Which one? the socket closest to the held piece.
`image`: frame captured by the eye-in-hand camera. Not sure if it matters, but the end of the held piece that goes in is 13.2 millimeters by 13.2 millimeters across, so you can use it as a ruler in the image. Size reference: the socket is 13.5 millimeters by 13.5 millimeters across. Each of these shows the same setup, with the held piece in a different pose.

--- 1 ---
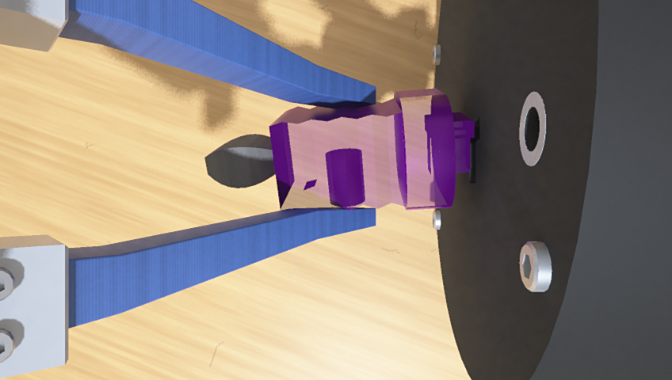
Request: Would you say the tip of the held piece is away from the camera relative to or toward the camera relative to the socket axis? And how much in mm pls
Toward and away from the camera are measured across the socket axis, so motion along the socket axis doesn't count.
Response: Away, 2 mm
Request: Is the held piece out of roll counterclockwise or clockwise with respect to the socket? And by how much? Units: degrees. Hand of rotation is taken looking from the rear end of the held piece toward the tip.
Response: Clockwise, 18°
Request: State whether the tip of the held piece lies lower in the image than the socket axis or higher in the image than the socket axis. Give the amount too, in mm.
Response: Higher, 2 mm
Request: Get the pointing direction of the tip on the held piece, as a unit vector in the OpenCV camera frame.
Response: [0.99, -0.07, -0.08]
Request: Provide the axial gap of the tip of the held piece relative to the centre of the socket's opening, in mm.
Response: 1 mm

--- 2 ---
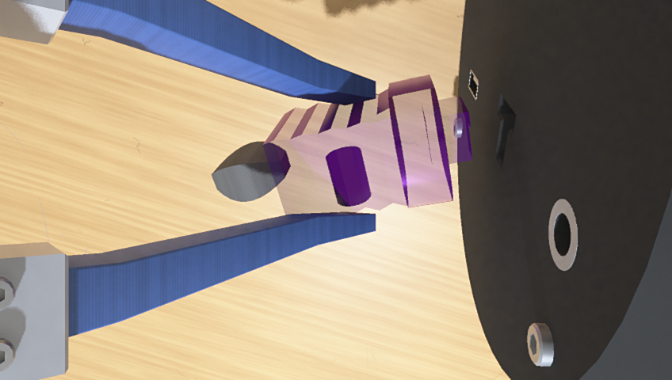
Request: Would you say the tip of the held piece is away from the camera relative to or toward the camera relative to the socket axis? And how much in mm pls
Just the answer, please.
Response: Away, 1 mm
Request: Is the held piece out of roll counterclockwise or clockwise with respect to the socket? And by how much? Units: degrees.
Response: Counterclockwise, 3°
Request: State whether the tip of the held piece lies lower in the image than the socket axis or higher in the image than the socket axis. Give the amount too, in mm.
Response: Higher, 1 mm
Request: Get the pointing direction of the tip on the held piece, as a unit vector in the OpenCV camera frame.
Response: [0.97, -0.16, -0.20]
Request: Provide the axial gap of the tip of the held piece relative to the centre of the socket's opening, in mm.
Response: 8 mm

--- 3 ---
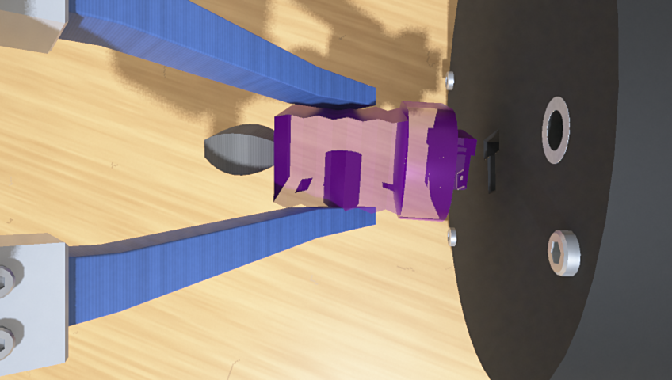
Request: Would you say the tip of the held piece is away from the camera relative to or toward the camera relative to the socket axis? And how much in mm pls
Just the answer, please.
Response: Toward, 4 mm
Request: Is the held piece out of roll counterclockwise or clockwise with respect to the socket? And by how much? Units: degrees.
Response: Clockwise, 21°
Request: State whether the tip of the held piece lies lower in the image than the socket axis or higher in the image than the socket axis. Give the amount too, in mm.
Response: Higher, 1 mm
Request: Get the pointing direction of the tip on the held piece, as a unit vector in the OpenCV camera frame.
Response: [1.00, 0.06, -0.05]
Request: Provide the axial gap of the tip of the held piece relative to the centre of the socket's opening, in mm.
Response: 7 mm

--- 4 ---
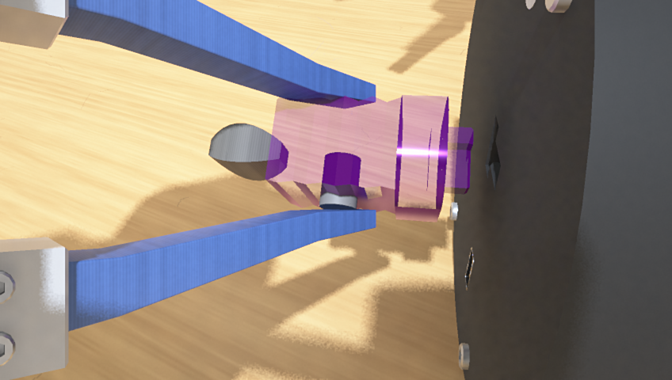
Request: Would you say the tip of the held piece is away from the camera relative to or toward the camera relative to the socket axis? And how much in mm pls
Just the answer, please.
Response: Away, 1 mm
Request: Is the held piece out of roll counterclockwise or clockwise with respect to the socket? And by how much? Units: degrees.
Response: Clockwise, 35°
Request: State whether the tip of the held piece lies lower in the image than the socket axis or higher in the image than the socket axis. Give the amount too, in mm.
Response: Lower, 2 mm
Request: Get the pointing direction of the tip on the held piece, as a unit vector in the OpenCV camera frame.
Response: [0.98, 0.06, -0.17]
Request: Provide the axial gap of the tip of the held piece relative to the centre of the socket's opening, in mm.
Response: 5 mm

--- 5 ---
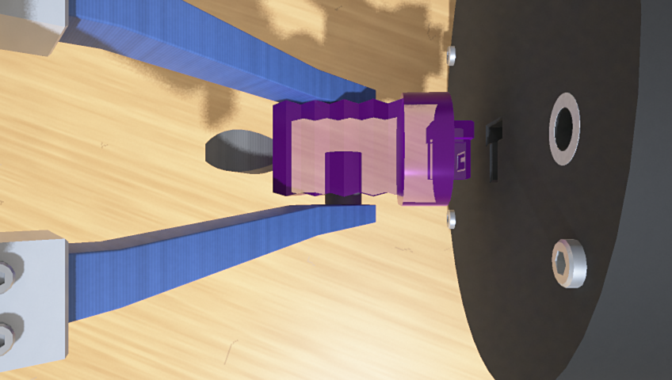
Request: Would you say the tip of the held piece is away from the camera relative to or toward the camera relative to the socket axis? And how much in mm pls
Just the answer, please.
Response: 0 mm
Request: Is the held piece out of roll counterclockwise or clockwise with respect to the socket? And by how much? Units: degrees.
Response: 0°
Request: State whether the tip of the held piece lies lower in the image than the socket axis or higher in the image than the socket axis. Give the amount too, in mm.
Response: 0 mm
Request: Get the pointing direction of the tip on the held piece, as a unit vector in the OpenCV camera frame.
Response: [1.00, 0.00, -0.08]
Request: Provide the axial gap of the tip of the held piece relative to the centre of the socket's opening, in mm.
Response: 6 mm

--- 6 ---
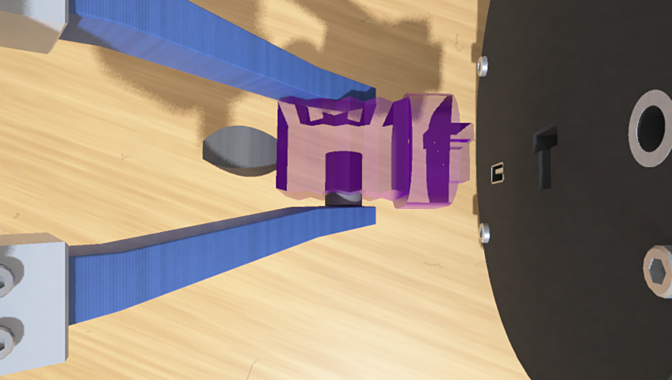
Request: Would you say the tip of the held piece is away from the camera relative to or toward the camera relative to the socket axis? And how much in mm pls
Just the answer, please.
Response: Away, 6 mm
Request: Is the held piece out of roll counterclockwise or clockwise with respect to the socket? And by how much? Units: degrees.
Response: Counterclockwise, 3°
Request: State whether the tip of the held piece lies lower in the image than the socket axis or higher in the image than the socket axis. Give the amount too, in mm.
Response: Higher, 1 mm
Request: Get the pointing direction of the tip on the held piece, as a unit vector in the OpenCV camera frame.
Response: [1.00, 0.01, 0.01]
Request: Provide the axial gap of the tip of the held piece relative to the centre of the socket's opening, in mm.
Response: 16 mm

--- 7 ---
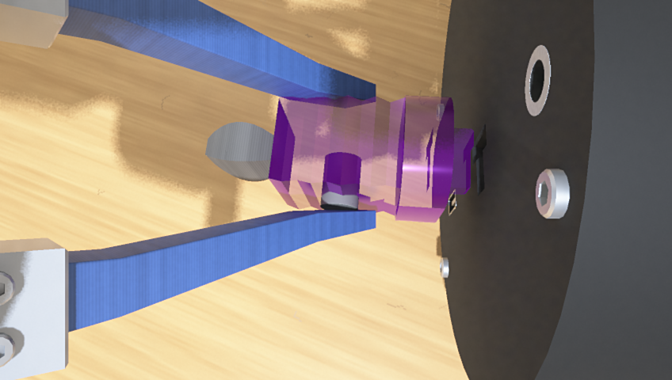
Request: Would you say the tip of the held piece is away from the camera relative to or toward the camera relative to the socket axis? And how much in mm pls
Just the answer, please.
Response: Toward, 2 mm
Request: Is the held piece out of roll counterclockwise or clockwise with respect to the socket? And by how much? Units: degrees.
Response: 0°
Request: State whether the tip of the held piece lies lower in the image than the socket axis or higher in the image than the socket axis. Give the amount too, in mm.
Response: Lower, 1 mm
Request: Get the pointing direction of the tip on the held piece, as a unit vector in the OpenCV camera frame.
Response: [0.99, 0.06, -0.10]
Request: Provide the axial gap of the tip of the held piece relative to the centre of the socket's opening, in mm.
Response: 3 mm

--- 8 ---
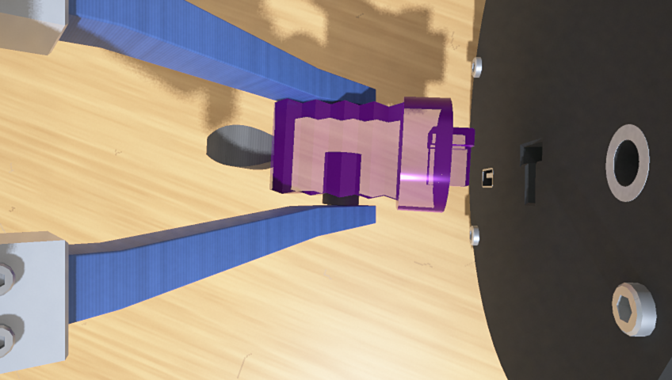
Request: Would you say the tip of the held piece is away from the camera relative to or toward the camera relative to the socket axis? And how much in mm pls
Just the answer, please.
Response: Away, 3 mm
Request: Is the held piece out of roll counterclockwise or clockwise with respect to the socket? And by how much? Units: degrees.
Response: 0°
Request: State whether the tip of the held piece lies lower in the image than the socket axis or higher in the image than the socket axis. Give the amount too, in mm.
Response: Higher, 3 mm
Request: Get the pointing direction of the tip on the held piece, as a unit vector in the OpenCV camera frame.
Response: [0.99, 0.06, -0.11]
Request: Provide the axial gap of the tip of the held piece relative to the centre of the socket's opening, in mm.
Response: 13 mm
